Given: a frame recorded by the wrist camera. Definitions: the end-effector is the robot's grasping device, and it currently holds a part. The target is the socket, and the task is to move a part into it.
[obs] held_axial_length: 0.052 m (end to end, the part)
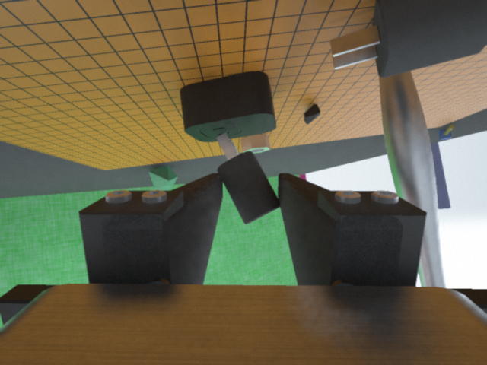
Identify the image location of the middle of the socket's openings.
(221, 131)
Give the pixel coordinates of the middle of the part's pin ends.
(223, 137)
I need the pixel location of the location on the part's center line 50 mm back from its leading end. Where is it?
(262, 211)
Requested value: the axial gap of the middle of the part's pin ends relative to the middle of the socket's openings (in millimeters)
2.6 mm
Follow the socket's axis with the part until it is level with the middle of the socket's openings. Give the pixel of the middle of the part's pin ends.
(222, 133)
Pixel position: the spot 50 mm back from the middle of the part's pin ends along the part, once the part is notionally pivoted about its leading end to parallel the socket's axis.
(234, 220)
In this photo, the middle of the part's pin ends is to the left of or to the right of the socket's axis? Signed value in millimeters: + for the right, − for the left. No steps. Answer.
0.8
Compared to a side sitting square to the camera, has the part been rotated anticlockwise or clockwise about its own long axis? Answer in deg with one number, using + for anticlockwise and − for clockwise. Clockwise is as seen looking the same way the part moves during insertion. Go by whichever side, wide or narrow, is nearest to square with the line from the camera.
5
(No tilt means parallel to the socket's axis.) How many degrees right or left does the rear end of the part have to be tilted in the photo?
19° left.
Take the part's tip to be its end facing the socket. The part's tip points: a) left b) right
a
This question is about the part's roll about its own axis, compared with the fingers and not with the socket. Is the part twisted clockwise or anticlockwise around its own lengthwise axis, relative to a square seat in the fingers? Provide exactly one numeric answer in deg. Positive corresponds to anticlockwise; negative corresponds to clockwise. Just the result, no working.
9
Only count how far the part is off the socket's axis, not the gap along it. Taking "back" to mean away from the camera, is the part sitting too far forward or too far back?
too far back
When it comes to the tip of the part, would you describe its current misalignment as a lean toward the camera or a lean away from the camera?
Away
